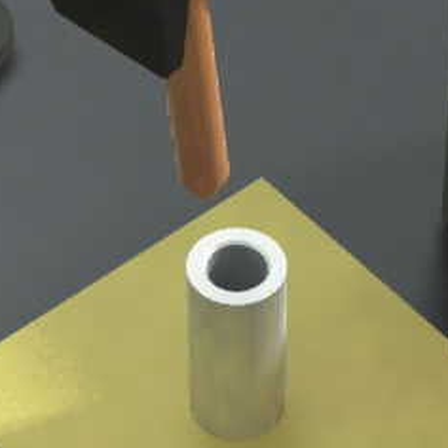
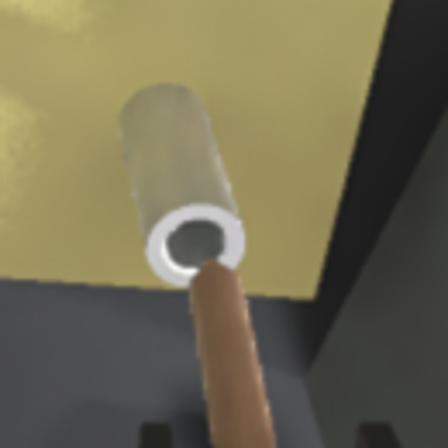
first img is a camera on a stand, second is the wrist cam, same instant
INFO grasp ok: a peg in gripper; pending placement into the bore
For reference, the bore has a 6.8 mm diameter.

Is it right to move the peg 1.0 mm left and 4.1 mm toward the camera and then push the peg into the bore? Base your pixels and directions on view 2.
No. That move goes the wrong way. Swing the peg's rear end 3° right and 3° away from the camera, pivoting on its tip. Move the peg 1.0 mm left and 4.1 mm away from the camera. Then guide it straight in.

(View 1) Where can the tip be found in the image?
(206, 192)

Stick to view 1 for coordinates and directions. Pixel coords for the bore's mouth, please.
(236, 266)

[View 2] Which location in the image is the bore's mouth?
(196, 246)

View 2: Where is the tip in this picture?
(211, 267)

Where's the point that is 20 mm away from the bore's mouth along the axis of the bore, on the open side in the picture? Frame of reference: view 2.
(230, 372)

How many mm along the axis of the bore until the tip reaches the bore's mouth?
9.1 mm

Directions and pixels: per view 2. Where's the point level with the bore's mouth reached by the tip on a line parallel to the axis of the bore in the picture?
(196, 214)

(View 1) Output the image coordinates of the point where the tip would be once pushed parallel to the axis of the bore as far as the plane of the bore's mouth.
(207, 247)
